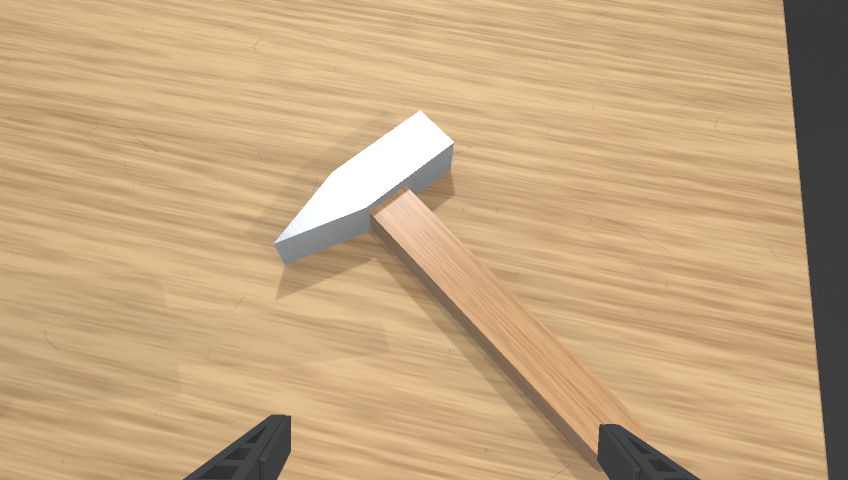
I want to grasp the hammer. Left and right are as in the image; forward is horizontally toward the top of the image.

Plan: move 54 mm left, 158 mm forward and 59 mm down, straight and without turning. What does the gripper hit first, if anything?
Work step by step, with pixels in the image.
Path of the gripper's tip: (445, 437) to (327, 122)
Height above the table: 101 mm to 42 mm
Nothing is in the way.
Answer: Nothing

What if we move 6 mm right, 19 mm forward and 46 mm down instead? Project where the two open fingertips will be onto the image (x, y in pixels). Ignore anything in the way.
(334, 393) and (570, 400)

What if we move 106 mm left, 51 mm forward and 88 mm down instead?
(114, 338) and (307, 344)

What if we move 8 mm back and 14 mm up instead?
(278, 459) and (617, 468)

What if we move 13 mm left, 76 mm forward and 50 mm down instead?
(302, 260) and (511, 267)

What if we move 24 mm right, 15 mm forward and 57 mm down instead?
(381, 409) and (607, 415)

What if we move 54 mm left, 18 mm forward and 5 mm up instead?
(114, 369) and (418, 378)
